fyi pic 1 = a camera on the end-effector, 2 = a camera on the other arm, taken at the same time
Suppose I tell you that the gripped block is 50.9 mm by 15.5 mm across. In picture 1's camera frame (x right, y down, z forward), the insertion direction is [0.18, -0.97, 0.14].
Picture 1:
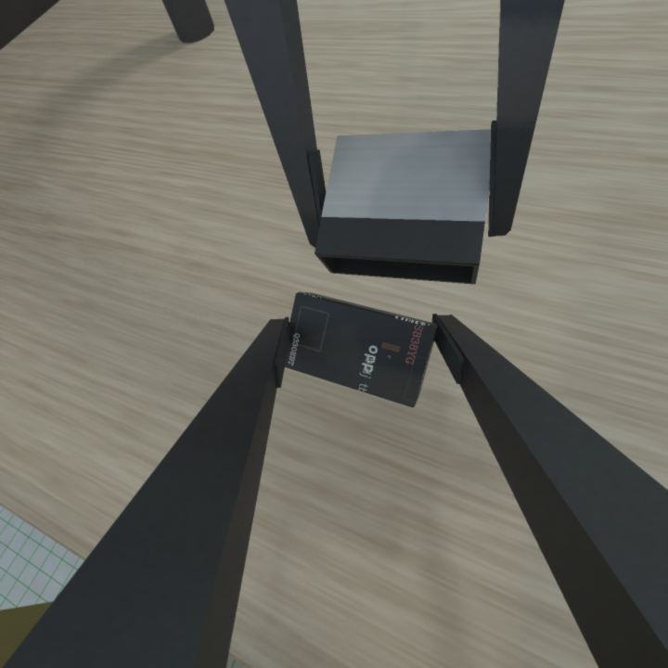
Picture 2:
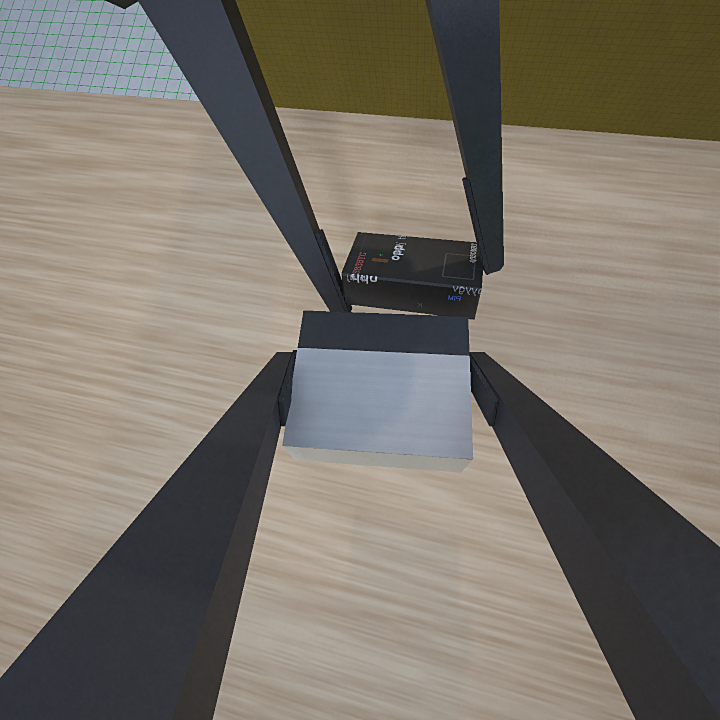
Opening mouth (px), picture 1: (395, 269)
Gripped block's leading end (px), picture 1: (367, 307)
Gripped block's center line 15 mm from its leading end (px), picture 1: (357, 347)
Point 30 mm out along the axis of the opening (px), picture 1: (381, 352)
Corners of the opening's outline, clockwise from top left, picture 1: (319, 256), (473, 266), (471, 283), (332, 272)
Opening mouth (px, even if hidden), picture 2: (384, 327)
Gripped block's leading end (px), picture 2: (407, 297)
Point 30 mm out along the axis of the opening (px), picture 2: (388, 260)
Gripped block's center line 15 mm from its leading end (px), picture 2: (413, 272)
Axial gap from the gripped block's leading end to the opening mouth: 1.43 cm
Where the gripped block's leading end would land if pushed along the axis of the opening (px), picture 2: (406, 331)
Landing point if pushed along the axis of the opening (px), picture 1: (373, 270)
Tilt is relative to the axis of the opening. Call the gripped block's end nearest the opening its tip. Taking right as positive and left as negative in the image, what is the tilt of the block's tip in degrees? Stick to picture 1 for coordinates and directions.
4.6°
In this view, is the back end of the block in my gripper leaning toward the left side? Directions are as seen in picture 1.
Yes
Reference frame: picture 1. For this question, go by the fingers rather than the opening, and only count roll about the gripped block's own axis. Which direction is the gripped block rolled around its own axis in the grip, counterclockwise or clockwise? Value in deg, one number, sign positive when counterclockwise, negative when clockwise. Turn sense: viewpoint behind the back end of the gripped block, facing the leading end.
18.5
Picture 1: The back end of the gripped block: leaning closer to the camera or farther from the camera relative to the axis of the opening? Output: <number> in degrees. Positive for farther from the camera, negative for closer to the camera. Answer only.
16.3
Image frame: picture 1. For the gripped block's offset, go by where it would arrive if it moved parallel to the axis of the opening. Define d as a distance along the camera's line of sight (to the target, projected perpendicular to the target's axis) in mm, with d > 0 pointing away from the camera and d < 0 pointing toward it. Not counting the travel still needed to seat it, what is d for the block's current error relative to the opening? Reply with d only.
3.7
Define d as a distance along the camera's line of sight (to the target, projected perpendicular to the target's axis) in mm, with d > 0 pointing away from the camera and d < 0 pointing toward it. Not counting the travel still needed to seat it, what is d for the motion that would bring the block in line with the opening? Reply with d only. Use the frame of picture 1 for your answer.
-3.7
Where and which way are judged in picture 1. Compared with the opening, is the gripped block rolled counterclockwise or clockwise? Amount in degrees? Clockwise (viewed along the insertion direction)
1.7° clockwise
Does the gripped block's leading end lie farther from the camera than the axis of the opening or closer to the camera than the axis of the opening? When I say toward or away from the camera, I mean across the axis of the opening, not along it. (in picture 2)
Farther
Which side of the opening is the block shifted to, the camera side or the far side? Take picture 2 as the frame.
The far side, 2.1 mm.
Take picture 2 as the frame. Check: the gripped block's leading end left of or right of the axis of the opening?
Right
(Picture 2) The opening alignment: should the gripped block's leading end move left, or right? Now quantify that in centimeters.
0.81 cm left
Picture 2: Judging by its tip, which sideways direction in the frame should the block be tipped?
Right
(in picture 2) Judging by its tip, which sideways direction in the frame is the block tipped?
Left
